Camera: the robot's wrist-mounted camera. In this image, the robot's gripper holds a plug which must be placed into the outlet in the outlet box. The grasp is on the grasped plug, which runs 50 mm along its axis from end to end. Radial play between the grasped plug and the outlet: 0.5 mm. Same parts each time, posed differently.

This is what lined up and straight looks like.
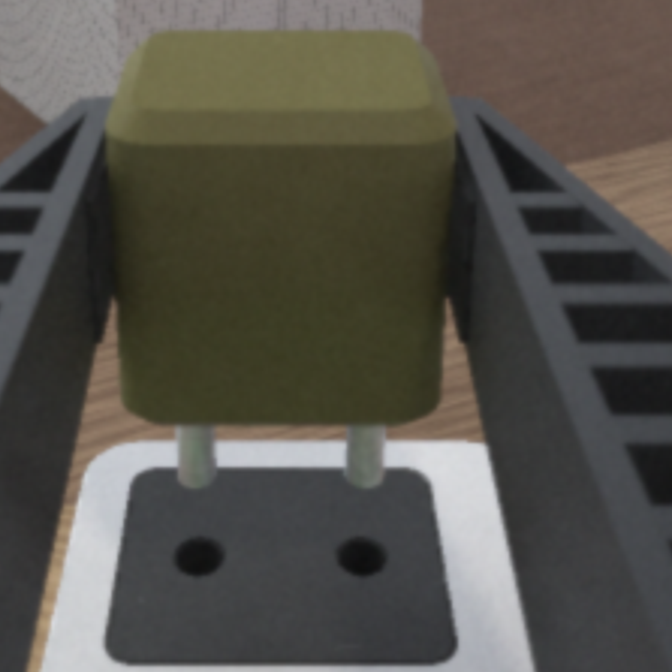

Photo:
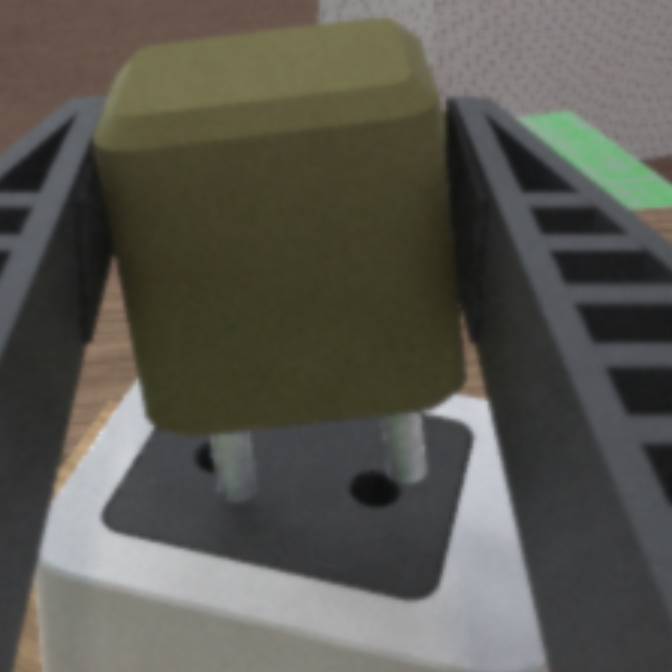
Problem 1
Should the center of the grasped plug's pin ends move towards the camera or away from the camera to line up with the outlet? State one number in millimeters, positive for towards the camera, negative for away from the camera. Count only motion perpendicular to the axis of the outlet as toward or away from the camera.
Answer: -5.1

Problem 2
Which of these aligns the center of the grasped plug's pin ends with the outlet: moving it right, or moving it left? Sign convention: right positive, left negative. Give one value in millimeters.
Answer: -3.1

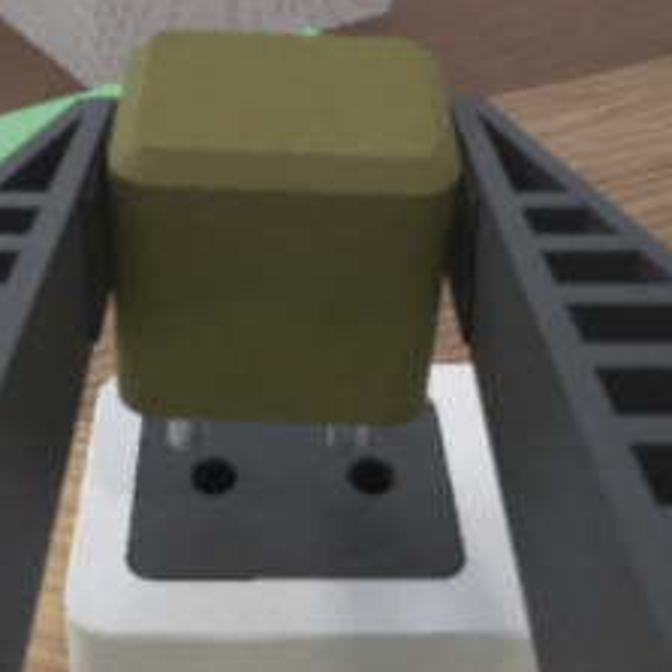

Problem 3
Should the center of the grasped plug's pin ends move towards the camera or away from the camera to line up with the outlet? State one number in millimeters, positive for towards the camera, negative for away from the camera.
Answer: 0.4

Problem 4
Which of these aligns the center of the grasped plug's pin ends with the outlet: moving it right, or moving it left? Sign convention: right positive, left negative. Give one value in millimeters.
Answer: 3.3

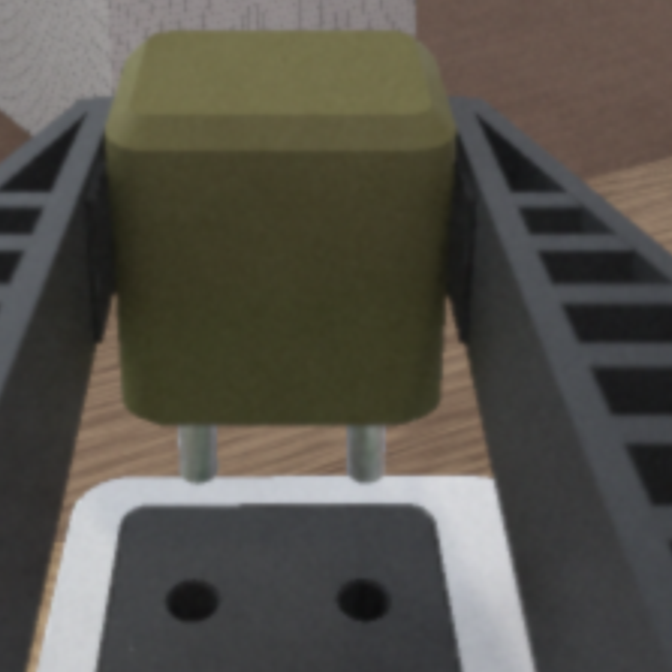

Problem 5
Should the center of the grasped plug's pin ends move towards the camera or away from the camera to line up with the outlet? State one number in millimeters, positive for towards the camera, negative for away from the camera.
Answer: 8.1

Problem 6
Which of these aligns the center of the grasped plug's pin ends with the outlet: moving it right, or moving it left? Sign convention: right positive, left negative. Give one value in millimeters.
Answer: -0.4

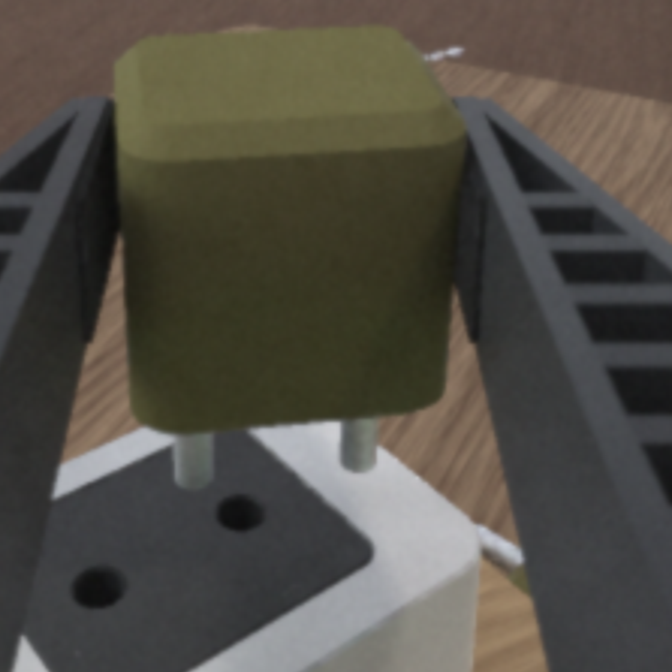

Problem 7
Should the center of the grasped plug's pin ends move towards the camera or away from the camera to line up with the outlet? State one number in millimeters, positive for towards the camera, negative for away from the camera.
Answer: 3.1

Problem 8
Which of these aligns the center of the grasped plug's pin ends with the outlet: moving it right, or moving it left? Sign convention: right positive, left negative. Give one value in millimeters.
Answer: -12.0

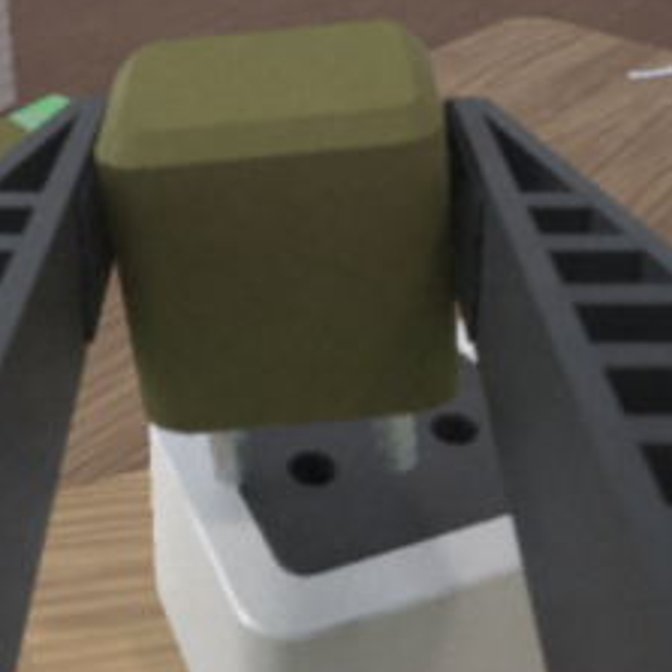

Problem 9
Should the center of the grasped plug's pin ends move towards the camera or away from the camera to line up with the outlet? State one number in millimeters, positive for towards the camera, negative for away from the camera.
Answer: -7.2

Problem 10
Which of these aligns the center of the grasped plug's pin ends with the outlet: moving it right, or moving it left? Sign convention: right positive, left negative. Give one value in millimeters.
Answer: 8.2

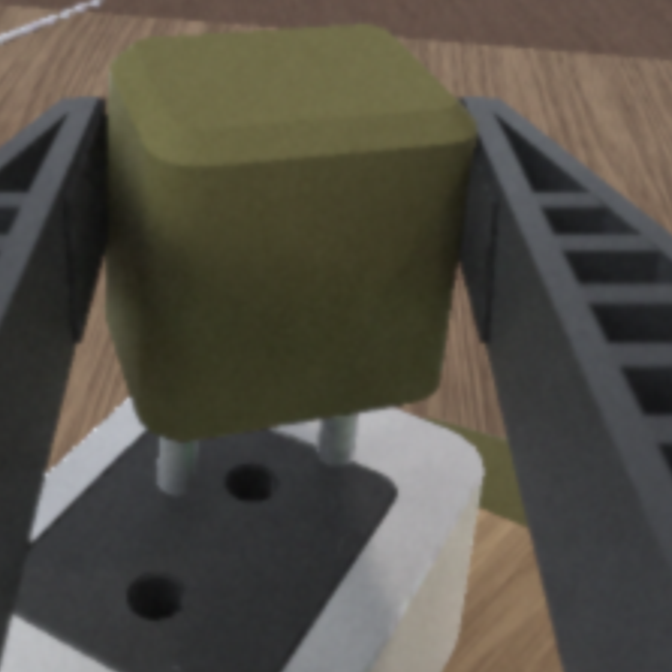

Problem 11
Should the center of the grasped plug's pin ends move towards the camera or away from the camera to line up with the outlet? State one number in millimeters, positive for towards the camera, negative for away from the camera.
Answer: 9.0

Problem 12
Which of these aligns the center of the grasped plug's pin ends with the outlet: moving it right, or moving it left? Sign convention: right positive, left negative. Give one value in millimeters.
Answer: -5.3

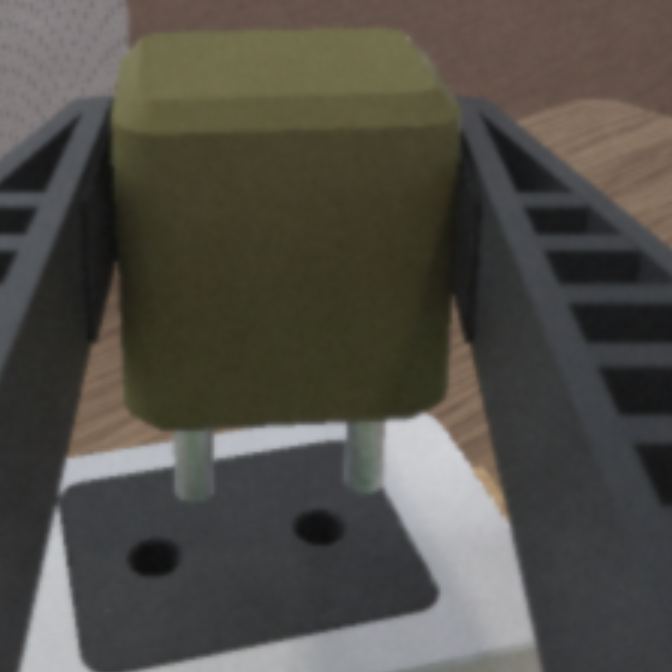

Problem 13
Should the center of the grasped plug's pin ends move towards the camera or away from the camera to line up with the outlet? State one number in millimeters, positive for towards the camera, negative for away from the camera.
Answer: 0.9

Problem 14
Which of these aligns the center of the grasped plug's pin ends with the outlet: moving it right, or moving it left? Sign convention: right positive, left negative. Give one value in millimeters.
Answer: -4.6
